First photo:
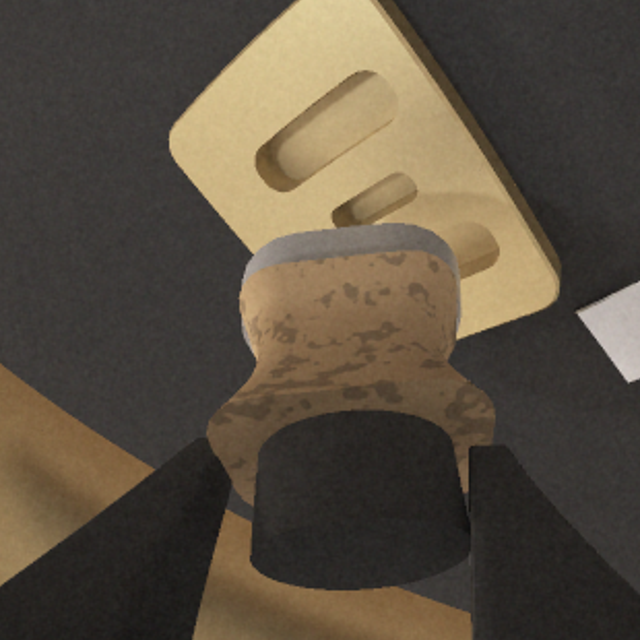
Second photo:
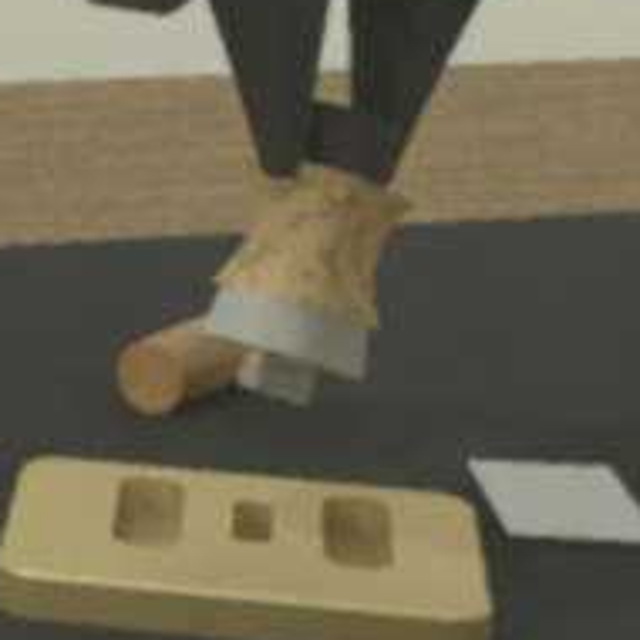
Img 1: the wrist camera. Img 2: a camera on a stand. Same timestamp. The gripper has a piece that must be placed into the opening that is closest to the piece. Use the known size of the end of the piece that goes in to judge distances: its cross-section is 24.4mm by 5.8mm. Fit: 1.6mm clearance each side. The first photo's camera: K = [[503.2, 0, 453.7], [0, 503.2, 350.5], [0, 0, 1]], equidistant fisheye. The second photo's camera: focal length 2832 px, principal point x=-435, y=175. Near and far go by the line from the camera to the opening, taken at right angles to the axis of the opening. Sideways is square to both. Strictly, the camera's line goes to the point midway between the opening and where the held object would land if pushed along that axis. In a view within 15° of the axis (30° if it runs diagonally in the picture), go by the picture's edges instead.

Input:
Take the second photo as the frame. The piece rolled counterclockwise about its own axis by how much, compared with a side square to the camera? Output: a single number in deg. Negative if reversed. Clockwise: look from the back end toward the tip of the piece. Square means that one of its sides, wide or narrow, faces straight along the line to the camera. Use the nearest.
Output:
-31.5
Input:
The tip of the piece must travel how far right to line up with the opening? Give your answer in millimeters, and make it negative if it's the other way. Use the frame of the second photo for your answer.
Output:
-2.3
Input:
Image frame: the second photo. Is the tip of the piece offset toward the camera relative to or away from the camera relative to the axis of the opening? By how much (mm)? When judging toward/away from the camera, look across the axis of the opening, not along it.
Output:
away, 4.8 mm
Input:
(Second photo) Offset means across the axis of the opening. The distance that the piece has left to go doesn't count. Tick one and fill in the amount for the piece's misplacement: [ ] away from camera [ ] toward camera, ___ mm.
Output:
Away from camera, 4.8 mm
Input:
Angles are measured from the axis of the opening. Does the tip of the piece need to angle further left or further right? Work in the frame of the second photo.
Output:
Further right
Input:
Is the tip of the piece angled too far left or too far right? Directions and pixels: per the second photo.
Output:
Too far left
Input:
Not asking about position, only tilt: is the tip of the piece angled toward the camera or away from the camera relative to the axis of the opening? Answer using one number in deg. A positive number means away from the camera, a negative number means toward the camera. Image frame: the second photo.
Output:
-18.7
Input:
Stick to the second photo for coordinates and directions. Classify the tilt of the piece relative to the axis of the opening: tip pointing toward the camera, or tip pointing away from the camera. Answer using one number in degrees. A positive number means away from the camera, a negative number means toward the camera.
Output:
-18.7
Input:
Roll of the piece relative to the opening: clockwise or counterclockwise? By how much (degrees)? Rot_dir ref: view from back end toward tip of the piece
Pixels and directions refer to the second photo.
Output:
clockwise, 33.8°
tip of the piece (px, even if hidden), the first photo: x=350, y=264
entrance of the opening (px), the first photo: x=372, y=204
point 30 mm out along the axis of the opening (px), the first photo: x=326, y=267
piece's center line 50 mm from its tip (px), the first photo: x=355, y=457
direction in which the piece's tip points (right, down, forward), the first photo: [-0.16, -0.67, 0.73]
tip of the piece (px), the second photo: x=272, y=394
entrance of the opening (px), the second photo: x=252, y=521
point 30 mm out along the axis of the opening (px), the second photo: x=261, y=394
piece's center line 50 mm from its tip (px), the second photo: x=329, y=181
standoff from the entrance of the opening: 28.7 mm
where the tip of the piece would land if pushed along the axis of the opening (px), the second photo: x=263, y=515
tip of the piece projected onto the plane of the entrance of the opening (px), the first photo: x=391, y=203
